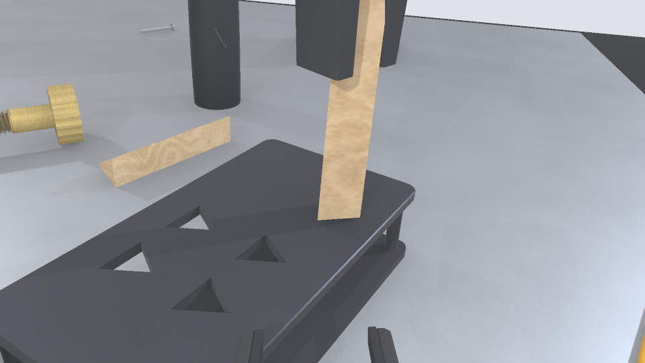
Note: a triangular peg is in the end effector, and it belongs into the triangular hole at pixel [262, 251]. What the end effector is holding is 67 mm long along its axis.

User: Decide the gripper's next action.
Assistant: Swing the triangular peg's upper end 7° to the near side, pivoting on its tip. Roll it 18° clockwise, as seen from its upper end. Move the triangular peg 22 mm left and 21 mm to the near side. Then guide it straight in.
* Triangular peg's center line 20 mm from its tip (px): (341, 155)
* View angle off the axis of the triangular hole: 53°
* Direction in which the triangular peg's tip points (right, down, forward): [-0.09, 0.92, 0.39]
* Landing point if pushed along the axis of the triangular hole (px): (334, 215)
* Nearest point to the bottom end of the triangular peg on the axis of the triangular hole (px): (262, 248)
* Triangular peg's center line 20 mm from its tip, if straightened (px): (339, 158)
